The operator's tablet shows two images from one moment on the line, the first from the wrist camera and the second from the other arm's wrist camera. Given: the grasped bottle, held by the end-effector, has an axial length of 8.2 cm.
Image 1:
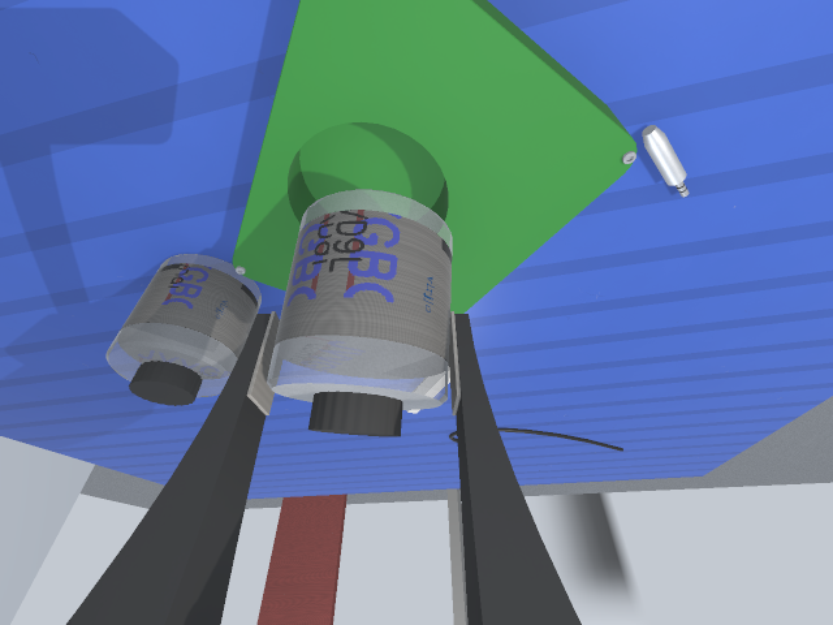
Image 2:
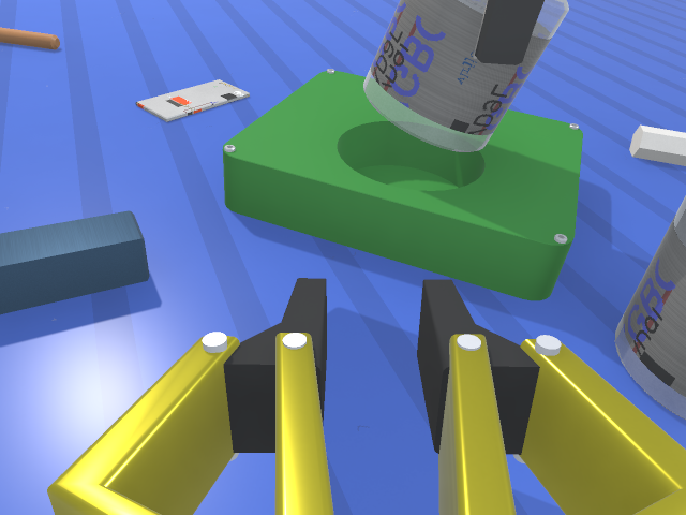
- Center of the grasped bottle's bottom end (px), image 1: (378, 237)
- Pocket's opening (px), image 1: (369, 204)
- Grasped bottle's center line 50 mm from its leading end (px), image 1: (365, 347)
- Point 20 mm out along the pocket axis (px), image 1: (365, 233)
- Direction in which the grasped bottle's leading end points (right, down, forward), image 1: [0.06, -0.93, 0.36]
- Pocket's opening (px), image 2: (411, 152)
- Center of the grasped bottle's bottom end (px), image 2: (423, 115)
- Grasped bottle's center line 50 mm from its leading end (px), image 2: (477, 14)
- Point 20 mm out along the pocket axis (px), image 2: (417, 113)
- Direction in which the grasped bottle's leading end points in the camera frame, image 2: [-0.39, 0.73, 0.56]
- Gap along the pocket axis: 17.0 mm
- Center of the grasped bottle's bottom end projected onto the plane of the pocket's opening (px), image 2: (417, 147)
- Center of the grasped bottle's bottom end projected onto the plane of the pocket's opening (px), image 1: (380, 213)
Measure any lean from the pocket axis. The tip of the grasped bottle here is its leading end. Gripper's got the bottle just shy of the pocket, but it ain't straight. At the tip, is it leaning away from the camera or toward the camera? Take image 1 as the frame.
Toward
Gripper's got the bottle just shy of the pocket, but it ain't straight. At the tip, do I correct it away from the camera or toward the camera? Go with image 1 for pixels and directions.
Away
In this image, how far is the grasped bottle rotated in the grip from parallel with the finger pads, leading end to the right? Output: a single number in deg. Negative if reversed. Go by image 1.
4
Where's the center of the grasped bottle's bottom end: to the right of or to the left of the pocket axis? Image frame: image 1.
Right
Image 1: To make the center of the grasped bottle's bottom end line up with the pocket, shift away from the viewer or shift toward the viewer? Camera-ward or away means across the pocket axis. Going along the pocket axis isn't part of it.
Toward
